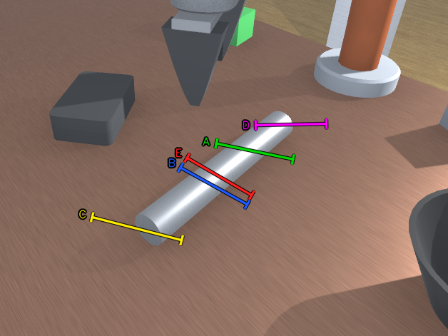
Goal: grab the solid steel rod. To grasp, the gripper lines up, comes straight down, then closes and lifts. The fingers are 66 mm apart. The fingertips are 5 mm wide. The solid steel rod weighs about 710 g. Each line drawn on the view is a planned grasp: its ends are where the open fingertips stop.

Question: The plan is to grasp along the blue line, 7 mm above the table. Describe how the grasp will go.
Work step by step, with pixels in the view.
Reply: Open fingertips: [180, 167] and [247, 204]
Way in: clear.
The fingers overlap it by 19 mm from their tips.
Width at the pads: 25 mm
Once gripped, the pads press on it head-on.
Weight: about 710 g
Center of mass: [224, 168], 17 mm horizontally from the middle of where it's gripped
The pads can hold that.
Answer: It's held firmly, and lifts cleanly.
